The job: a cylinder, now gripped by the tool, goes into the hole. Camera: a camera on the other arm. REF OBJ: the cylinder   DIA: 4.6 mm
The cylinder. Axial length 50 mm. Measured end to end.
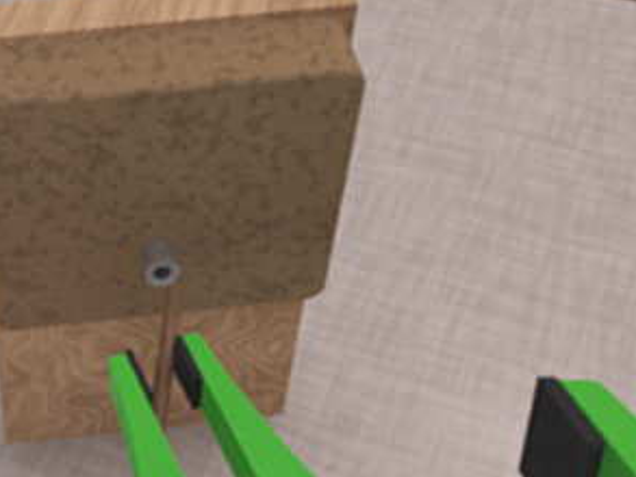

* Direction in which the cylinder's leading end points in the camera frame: [0.15, -0.78, 0.61]
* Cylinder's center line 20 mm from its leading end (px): (167,346)
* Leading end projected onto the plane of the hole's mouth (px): (171,270)
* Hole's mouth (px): (162,274)
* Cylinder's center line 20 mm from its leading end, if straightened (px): (187,345)
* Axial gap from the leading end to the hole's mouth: 6.9 mm

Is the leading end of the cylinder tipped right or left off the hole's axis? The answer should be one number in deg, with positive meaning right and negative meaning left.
15

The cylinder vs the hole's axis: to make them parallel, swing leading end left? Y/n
Yes
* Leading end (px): (175,289)
